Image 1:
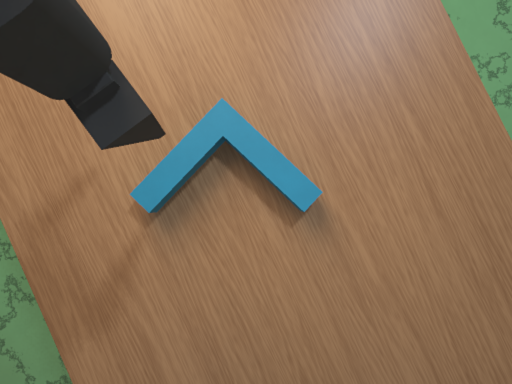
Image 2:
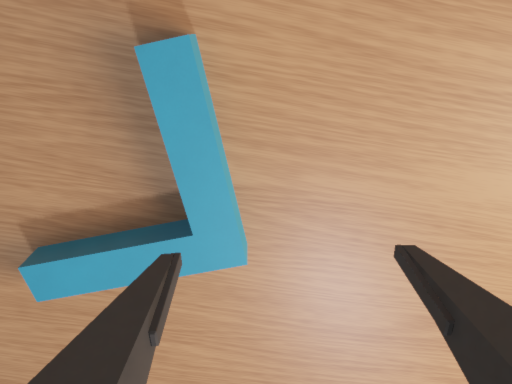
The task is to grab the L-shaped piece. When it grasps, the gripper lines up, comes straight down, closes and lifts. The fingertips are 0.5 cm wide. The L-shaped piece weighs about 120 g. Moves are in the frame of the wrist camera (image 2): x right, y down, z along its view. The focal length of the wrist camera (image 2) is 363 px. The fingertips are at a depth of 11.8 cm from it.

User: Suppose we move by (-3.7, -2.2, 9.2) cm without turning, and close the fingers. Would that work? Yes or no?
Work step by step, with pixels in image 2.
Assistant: Open fingertips: (149, 191) and (268, 187)
Their height above the table: 0.4 cm
Way in: clear.
The fingers overlap it by 1.8 cm from their tips.
Width at the pads: 2.5 cm
Once gripped, the pads press on it about 10° from head-on.
Weight: about 120 g
Center of mass: (160, 209), 2.9 cm horizontally from the middle of where it's gripped
The pads can hold that.
Answer: Yes
